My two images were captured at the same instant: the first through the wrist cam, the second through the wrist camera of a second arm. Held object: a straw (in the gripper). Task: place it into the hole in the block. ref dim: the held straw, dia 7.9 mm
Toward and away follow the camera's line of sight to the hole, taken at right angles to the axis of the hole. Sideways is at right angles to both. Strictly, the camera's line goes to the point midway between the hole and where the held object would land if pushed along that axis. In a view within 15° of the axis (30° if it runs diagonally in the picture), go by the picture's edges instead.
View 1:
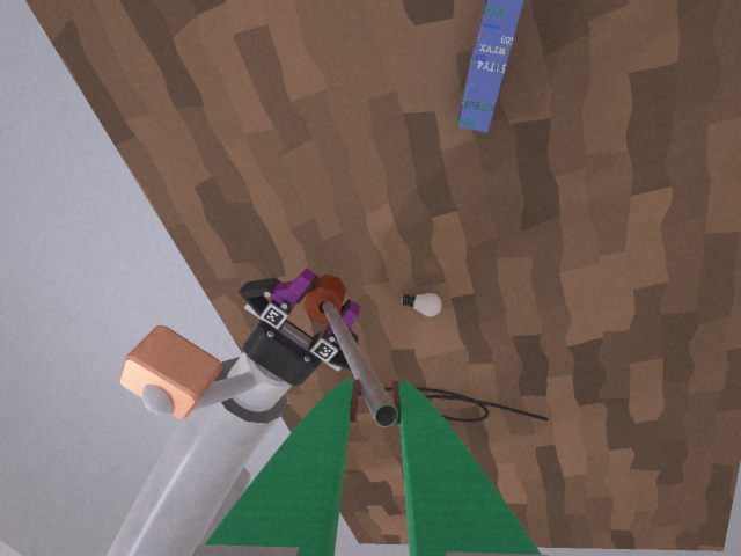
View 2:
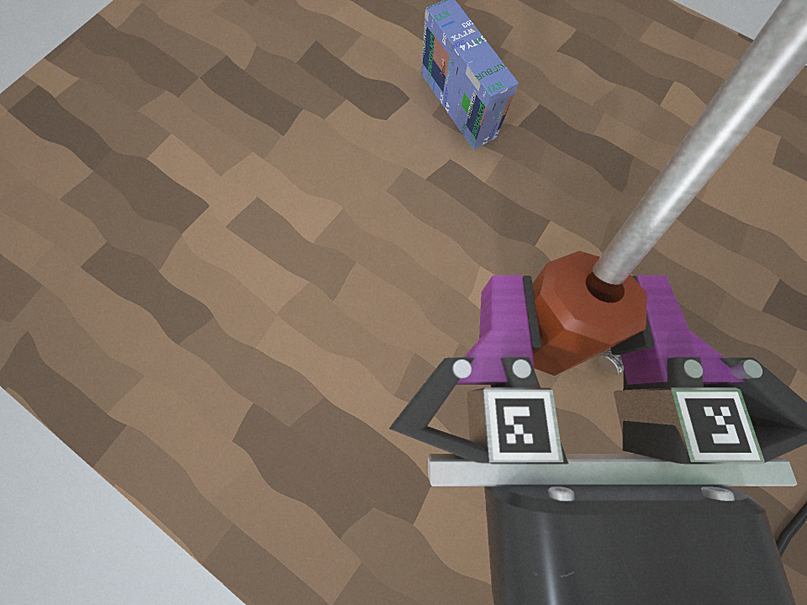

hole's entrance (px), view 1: (325, 307)
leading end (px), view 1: (327, 306)
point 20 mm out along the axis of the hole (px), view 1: (321, 319)
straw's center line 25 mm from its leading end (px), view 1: (332, 314)
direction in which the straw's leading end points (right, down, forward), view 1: [-0.23, -0.16, 0.96]
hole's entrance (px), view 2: (604, 286)
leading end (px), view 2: (607, 274)
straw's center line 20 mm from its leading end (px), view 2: (661, 204)
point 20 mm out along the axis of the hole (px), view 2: (662, 236)
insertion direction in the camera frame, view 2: [0.00, 0.46, 0.89]
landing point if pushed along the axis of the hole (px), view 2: (604, 277)
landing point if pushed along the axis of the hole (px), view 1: (328, 305)
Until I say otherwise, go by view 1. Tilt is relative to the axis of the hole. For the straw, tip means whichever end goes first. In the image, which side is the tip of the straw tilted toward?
Left
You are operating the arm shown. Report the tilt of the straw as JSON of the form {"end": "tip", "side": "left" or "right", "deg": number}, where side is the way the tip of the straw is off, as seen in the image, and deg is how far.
{"end": "tip", "side": "left", "deg": 10}
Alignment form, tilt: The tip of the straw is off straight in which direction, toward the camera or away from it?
The tip is off straight by 14° away from the camera.
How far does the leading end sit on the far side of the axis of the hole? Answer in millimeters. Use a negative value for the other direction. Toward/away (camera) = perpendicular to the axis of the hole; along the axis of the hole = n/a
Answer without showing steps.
-2.4
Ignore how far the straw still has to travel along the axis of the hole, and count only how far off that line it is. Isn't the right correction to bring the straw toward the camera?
No
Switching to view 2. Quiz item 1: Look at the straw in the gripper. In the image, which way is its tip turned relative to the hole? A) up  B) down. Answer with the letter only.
B
